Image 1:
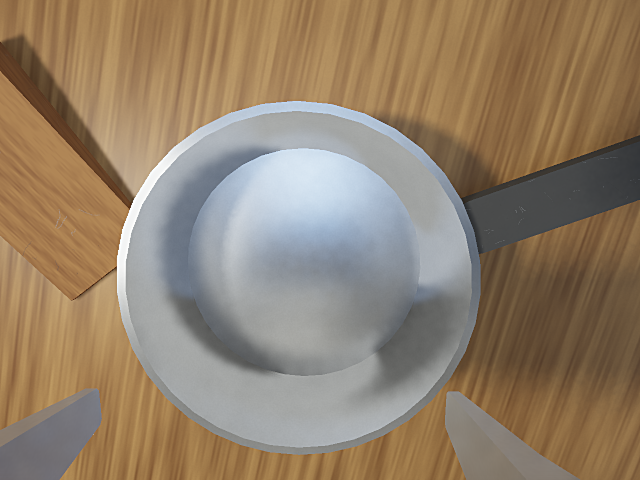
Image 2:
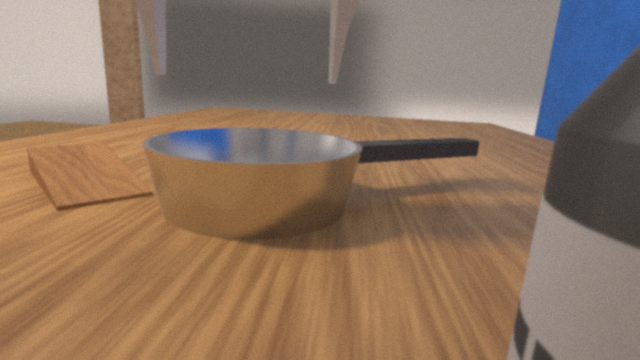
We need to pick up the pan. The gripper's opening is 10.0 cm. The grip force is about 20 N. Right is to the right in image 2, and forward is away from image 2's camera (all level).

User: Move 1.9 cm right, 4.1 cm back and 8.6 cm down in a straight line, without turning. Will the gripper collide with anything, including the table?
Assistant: Yes.
